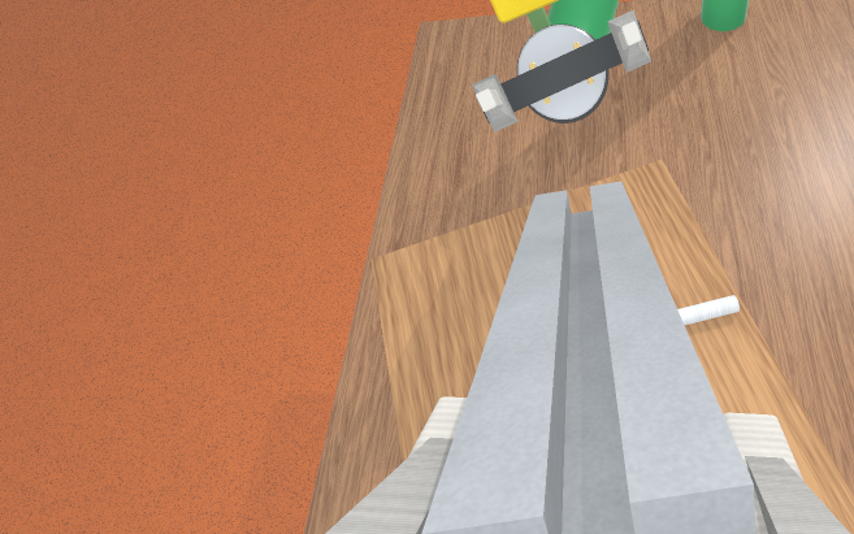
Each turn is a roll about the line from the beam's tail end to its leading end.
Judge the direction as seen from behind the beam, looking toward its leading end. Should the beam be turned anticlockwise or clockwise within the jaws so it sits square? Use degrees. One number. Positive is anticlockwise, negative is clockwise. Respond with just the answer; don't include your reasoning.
-11
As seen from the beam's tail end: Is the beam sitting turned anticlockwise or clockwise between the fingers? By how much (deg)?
11° anticlockwise
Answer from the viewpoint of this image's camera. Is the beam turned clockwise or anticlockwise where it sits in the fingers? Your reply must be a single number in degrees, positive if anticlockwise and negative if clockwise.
11
